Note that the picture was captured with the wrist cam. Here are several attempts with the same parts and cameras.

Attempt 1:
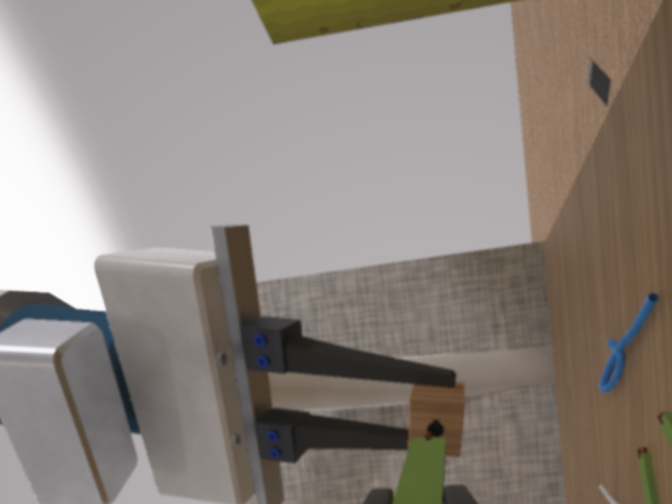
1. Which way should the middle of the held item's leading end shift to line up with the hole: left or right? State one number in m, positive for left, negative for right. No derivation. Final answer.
-0.0017
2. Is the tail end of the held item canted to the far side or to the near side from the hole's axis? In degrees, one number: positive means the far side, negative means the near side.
-9.1
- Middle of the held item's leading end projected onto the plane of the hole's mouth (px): (431, 429)

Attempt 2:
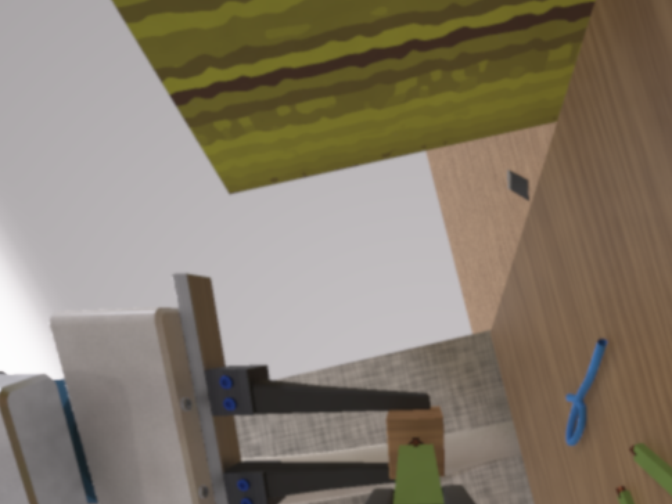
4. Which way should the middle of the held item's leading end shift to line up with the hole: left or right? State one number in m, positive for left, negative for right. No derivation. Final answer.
0.0000
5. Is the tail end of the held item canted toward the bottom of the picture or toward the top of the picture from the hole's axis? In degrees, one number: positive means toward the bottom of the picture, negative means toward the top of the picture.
0.0
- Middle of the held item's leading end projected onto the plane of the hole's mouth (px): (416, 448)

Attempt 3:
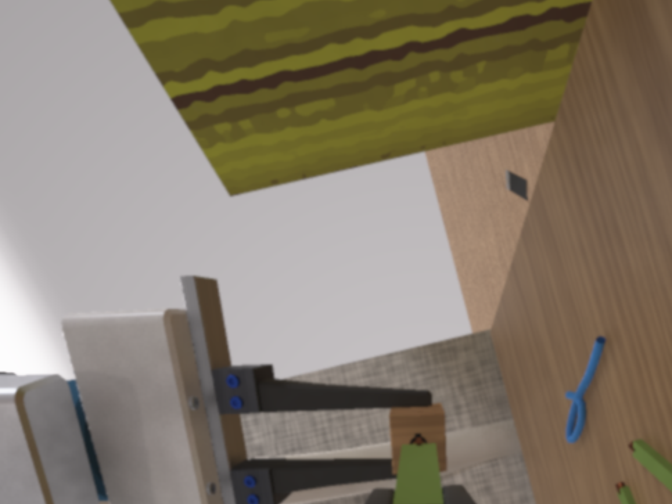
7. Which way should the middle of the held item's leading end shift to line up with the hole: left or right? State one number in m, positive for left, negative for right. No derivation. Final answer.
0.0002
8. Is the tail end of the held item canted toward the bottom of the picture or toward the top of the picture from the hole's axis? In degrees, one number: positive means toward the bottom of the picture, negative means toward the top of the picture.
0.4
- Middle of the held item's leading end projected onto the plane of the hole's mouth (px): (419, 444)

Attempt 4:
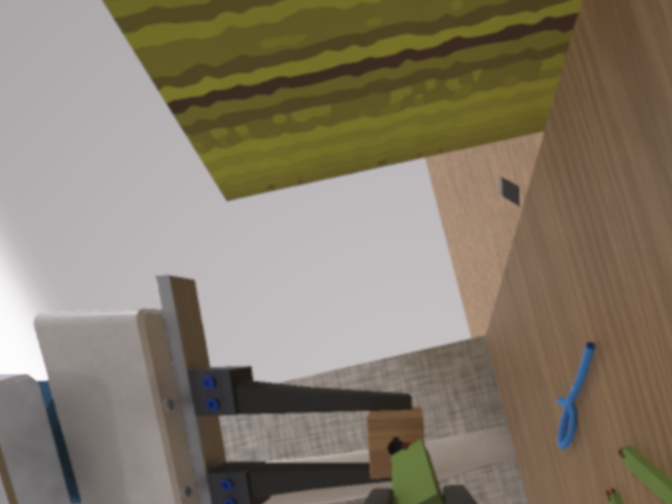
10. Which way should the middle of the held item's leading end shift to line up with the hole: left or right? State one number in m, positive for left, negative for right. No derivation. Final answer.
0.0047
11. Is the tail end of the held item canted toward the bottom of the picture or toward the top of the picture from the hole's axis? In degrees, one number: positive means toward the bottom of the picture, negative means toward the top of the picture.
0.0
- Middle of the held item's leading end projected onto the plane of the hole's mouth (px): (409, 449)

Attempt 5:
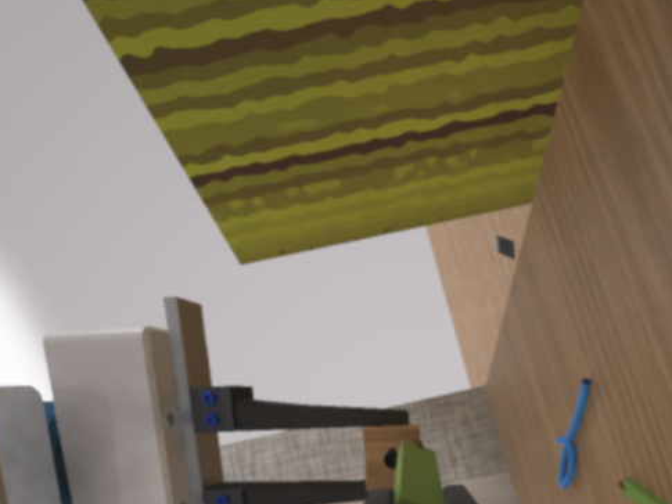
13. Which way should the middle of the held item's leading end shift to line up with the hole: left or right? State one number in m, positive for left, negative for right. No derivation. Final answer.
0.0084
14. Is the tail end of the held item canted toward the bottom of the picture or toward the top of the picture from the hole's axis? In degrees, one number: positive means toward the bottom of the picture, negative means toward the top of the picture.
7.6
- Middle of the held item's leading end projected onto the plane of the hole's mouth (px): (416, 448)

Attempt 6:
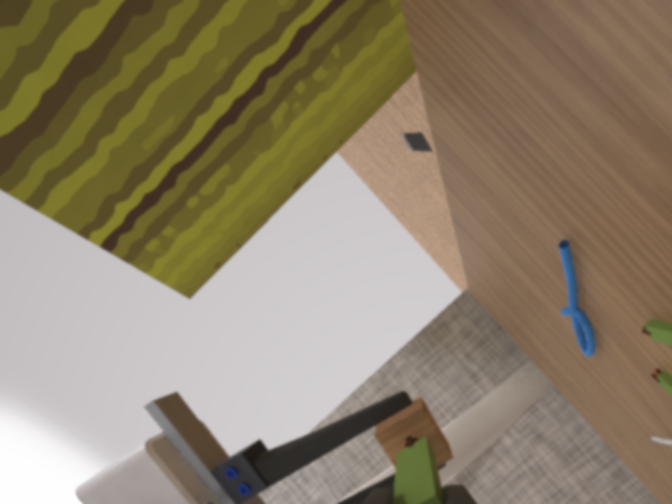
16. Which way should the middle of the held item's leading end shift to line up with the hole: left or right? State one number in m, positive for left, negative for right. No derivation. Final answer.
0.0002
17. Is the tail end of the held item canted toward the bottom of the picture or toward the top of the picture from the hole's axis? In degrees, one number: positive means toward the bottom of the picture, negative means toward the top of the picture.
-0.1
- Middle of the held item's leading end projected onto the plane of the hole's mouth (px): (414, 446)

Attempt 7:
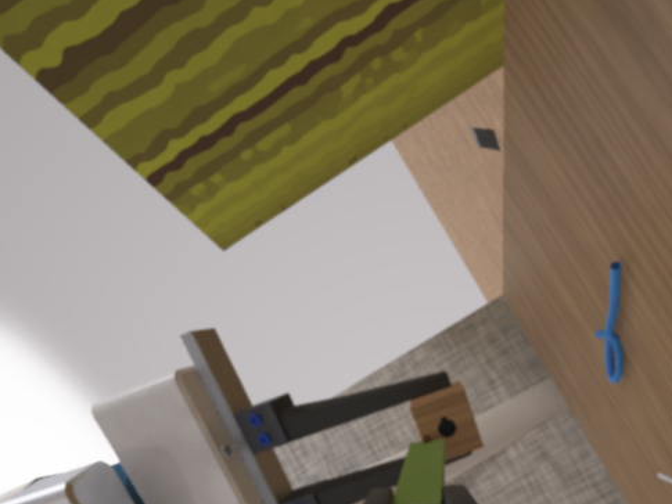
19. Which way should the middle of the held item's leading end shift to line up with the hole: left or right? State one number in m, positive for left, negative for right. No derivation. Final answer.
-0.0066
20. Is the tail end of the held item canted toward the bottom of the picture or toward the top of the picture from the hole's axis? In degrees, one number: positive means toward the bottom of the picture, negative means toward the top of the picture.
1.0
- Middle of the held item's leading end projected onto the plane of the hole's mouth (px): (428, 444)

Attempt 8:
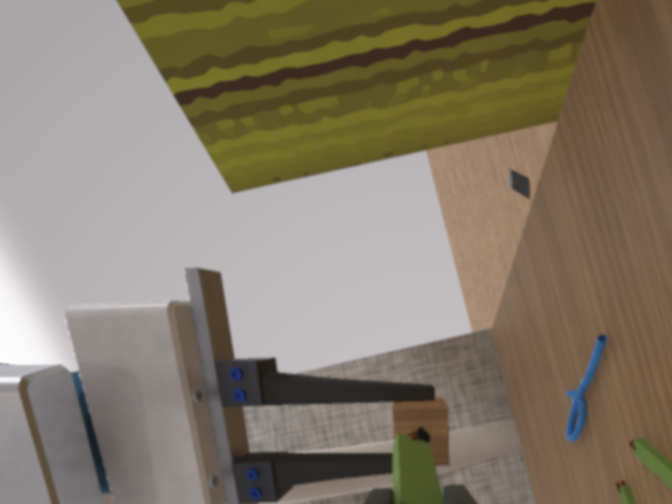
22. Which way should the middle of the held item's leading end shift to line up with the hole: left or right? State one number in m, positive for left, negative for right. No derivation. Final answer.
-0.0039
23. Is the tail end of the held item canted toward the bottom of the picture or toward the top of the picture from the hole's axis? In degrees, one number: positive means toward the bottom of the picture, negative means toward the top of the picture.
3.5
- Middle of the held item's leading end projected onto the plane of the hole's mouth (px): (410, 437)
